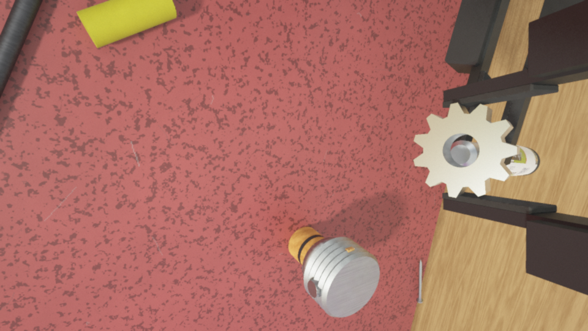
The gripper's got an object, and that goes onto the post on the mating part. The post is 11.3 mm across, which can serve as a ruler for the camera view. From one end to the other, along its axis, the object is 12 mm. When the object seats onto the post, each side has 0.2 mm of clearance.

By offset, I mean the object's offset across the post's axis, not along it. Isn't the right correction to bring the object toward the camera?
No
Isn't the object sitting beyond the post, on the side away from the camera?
No
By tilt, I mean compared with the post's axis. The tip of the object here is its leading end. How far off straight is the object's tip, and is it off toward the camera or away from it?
7°, away from the camera
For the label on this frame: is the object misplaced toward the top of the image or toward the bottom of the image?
Top
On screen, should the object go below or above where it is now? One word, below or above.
below
